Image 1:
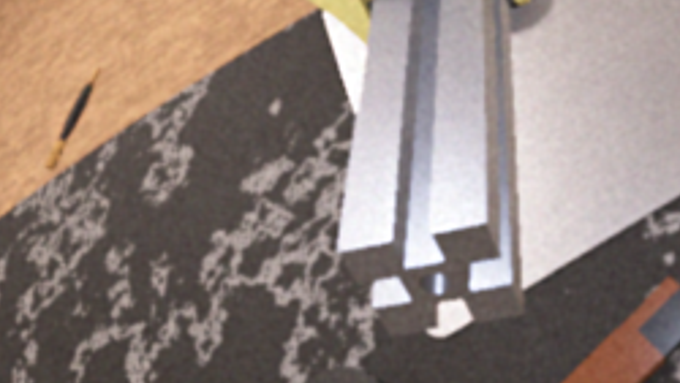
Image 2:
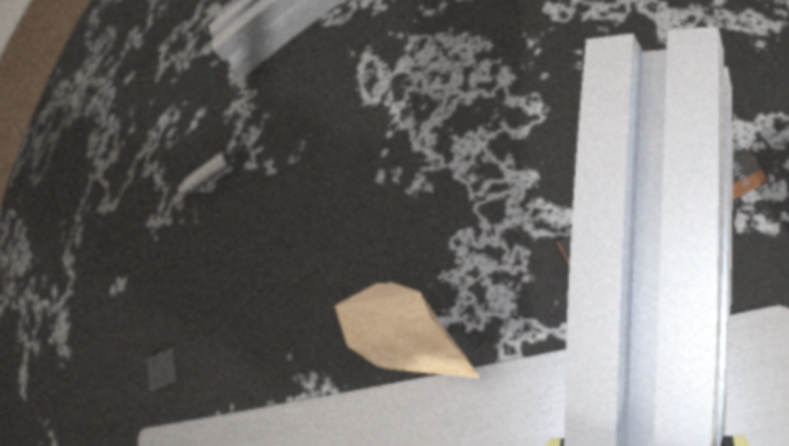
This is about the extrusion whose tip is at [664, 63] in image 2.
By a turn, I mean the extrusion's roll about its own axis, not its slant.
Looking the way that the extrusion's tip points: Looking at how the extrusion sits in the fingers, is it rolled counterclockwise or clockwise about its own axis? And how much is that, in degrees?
counterclockwise, 14°
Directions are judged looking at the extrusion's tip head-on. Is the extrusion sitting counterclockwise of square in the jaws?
no
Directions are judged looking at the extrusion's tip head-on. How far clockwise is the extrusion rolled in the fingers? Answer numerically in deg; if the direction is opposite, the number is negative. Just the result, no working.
14
